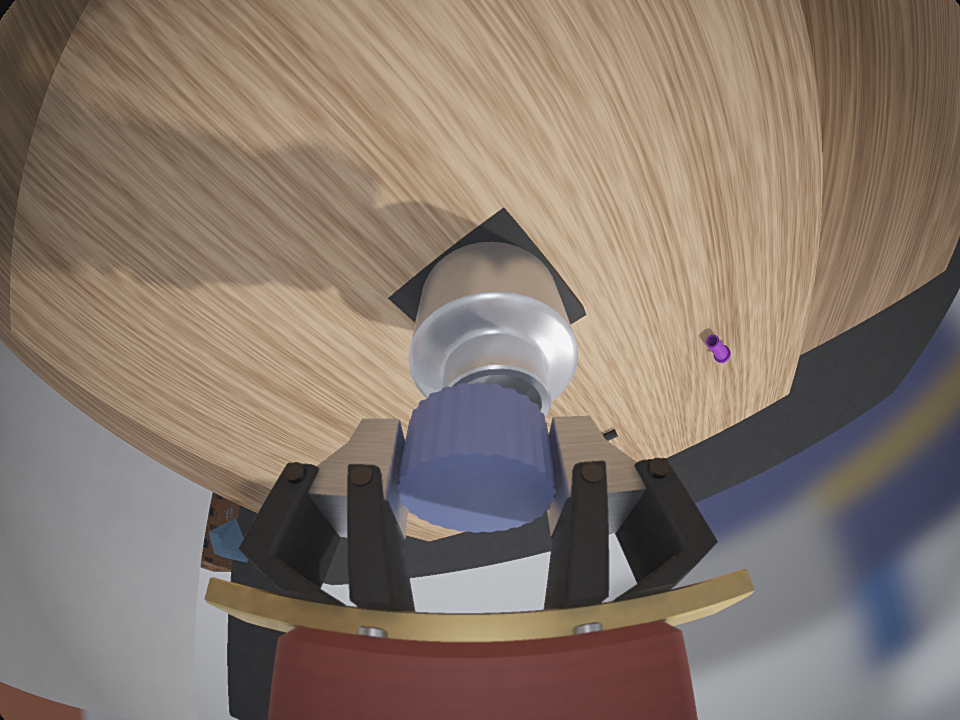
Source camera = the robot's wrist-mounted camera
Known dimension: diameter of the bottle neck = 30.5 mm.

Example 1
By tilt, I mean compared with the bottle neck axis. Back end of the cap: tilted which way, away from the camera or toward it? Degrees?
Toward the camera, 2°
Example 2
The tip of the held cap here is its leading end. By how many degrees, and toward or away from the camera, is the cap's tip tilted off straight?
2 degrees, away from the camera.
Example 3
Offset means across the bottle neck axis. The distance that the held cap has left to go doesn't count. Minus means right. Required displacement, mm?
-5.2 mm
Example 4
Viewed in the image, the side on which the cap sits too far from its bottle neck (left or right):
Left
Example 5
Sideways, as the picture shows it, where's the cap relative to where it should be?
Too far left
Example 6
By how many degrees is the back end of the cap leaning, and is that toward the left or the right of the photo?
2°, toward the left.
